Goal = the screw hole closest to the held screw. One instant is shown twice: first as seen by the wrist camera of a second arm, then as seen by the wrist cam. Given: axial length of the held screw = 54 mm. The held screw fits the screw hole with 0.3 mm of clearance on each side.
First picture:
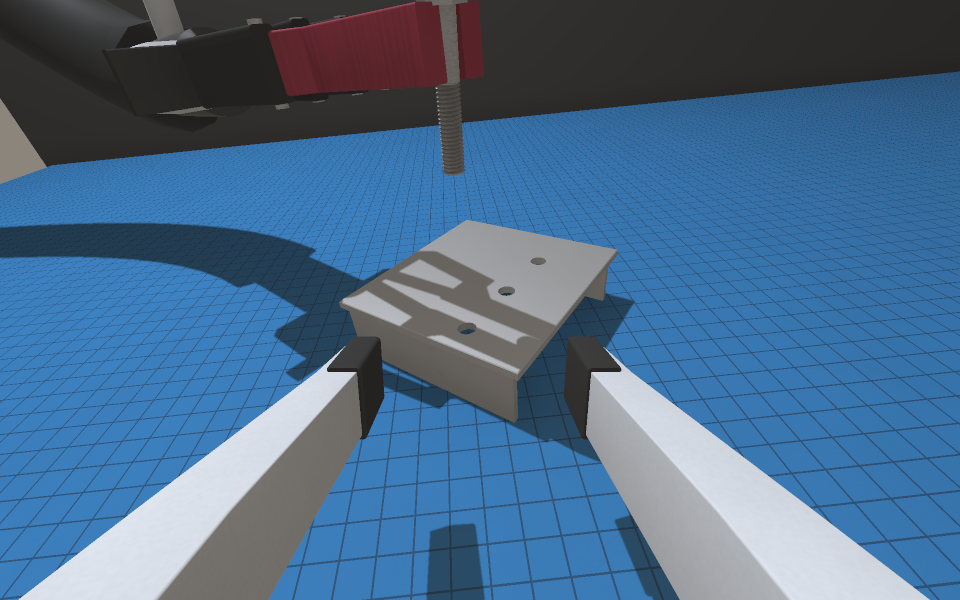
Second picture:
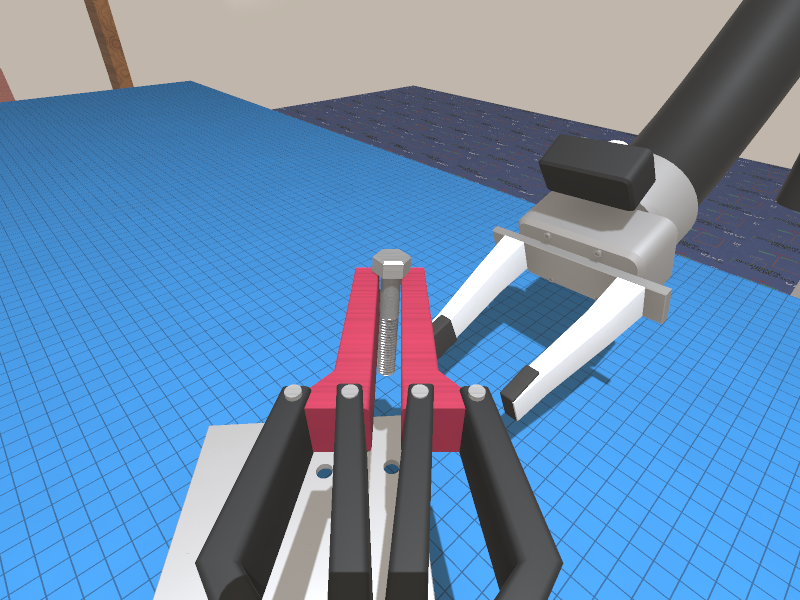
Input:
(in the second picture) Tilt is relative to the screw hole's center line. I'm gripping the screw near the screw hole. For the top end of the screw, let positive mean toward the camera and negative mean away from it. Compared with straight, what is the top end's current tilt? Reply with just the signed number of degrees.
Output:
-5.0
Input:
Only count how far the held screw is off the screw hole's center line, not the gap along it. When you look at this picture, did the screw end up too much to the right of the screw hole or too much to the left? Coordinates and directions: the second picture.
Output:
left
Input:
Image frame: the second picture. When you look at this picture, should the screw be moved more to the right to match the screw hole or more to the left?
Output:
right
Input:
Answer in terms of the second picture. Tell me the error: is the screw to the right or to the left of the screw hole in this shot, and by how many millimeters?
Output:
To the left, 2.7 millimeters
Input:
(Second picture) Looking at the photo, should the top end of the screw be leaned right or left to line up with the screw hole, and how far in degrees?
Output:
Left, 2.5°
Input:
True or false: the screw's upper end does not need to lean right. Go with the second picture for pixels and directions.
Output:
true
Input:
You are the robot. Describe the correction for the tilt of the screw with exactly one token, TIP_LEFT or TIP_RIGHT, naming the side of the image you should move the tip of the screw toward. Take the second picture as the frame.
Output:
TIP_RIGHT
